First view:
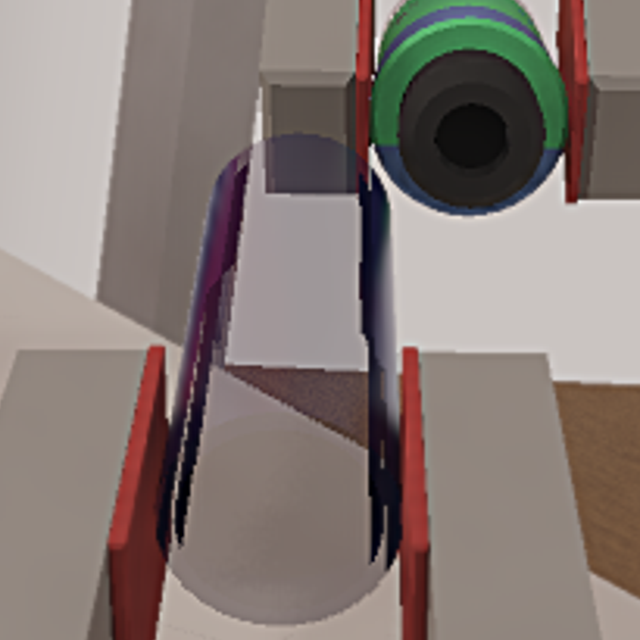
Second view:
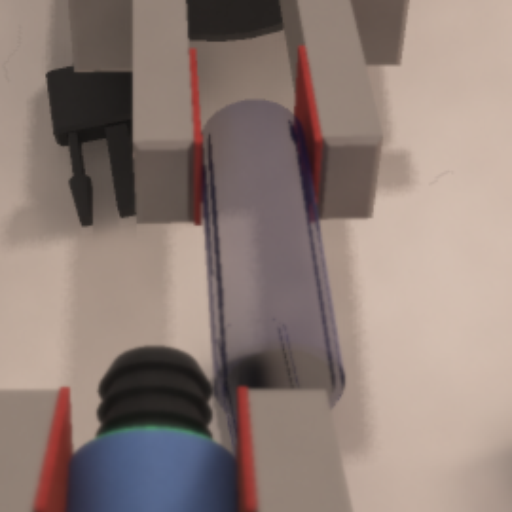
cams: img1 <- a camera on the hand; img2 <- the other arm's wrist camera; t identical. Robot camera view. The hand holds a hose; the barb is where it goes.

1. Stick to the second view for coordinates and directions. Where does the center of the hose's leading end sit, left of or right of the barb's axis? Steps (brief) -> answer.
Leading end at (279, 387), barb at (155, 369)
Gap along the axis ≈ 1.7 mm
Pushed straight on, it lands at (280, 399)
Its miss has a component of 124.1 px right
Scale that way ≈ 8.36 px/mm
Offset = 124.1 / 8.36 = 14.8 mm
Answer: right
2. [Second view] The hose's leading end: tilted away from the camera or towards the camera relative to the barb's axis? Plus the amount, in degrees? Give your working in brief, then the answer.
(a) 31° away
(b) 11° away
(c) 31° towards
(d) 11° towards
Leading end at (279, 387)
50 mm back along its center line: (252, 144)
If it were straight, that would be at (266, 93)
The difference has a component of 46.6 px away from the camera
At about 4.7 px/mm, that's 46.6 / 4.7 = 9.9 mm
Its rear end leans asin(9.9 / 50) = 11° that way, so its leading end points towards the camera
Answer: d
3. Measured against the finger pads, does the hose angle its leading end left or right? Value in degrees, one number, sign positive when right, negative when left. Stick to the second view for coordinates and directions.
0
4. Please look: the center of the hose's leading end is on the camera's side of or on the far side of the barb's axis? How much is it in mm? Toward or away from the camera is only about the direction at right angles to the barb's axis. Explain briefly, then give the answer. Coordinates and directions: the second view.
Leading end at (279, 387), barb at (155, 369)
Gap along the axis ≈ 1.7 mm
Pushed straight on, it lands at (280, 399)
Its miss has a component of 31.2 px away from the camera
Scale that way ≈ 4.32 px/mm
Offset = 31.2 / 4.32 = 7.2 mm
Answer: 7.2 mm to the far side
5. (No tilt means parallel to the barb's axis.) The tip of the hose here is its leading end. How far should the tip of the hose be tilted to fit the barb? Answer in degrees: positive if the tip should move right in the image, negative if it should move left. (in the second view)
-2°
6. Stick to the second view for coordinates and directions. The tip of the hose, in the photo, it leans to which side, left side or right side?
right
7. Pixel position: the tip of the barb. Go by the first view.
(472, 141)
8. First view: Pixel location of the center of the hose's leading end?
(299, 218)
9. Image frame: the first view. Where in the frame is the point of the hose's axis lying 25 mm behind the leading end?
(291, 346)
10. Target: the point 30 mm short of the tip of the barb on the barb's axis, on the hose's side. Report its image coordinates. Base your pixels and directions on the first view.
(482, 207)
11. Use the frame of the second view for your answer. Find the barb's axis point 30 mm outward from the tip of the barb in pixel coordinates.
(159, 175)
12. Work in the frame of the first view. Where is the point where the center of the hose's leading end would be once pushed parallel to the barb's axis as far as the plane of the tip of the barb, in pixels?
(300, 214)
